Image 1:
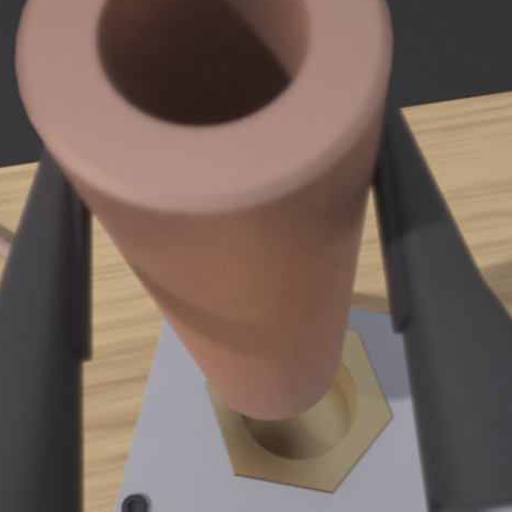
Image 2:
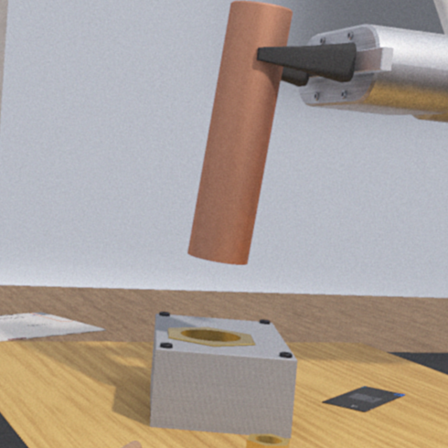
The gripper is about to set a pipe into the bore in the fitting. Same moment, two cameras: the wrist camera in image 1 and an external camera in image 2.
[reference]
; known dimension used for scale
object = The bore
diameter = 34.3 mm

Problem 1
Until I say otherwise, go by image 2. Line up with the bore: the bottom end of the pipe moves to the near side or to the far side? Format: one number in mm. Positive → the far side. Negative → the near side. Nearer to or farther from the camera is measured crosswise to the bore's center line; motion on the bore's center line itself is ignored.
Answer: 8
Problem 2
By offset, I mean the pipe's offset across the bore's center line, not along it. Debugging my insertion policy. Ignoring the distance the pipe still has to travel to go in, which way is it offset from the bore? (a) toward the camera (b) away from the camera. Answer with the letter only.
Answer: a
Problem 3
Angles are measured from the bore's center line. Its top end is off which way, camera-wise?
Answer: Toward the camera.
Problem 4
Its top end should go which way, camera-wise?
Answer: Away from the camera.
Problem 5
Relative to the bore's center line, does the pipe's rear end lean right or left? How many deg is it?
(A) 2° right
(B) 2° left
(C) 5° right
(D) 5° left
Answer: C
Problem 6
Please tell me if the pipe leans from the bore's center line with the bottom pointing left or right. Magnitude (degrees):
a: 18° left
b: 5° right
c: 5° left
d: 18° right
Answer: c
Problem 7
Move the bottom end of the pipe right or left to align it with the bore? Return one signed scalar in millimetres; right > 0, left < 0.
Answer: 0
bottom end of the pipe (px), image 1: (272, 349)
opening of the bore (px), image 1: (298, 399)
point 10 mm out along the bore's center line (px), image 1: (300, 391)
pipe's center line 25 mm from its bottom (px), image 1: (267, 325)
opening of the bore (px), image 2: (210, 335)
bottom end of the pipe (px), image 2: (217, 258)
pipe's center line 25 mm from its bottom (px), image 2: (225, 214)
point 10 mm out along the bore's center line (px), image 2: (212, 317)
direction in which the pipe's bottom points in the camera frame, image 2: [-0.16, 0.98, 0.10]
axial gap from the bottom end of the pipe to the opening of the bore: 45 mm
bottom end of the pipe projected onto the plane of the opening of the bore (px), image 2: (211, 338)
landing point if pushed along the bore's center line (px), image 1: (271, 393)
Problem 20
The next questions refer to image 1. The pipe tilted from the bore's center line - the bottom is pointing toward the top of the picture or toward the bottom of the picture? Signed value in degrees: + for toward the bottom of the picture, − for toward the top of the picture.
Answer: -5
